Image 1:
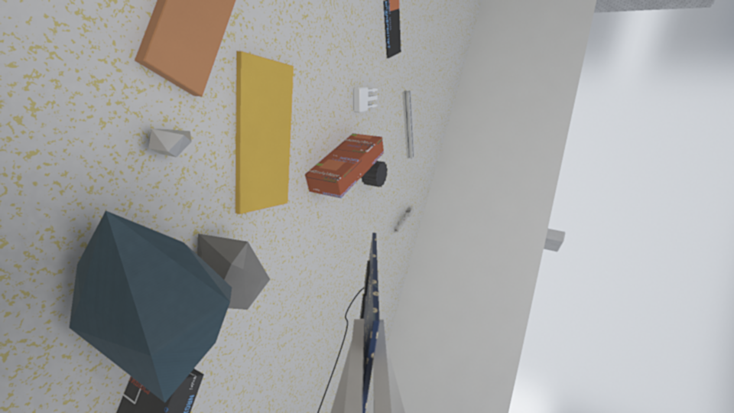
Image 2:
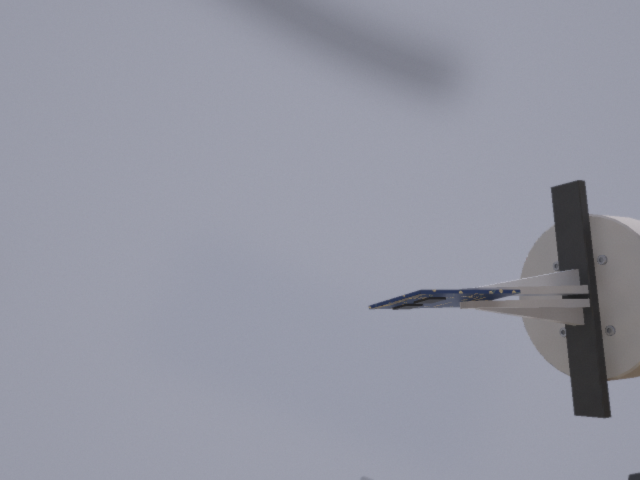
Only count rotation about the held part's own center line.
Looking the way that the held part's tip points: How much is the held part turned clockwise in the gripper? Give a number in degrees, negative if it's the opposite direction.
6.5
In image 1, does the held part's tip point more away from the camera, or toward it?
Away
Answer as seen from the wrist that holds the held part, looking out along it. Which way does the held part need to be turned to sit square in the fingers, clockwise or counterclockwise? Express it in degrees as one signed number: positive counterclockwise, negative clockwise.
6.5
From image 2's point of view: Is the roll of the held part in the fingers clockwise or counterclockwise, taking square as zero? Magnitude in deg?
Counterclockwise, 6.5°
